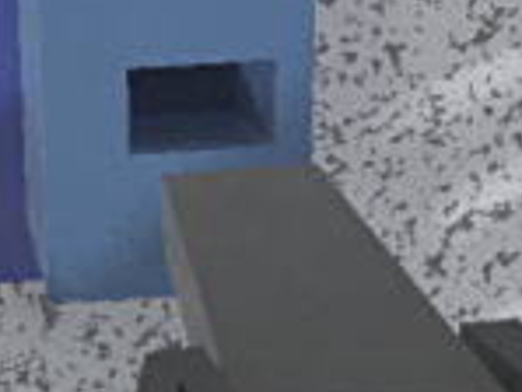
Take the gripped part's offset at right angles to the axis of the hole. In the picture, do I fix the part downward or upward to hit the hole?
Fix it upward in the picture.
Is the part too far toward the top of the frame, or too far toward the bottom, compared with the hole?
Too far toward the bottom
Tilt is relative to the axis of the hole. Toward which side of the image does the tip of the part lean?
Right
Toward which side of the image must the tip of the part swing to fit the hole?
Left
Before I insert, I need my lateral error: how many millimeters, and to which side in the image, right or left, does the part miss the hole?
1.9 mm, left
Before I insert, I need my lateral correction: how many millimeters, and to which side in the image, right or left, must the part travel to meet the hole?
1.9 mm, right
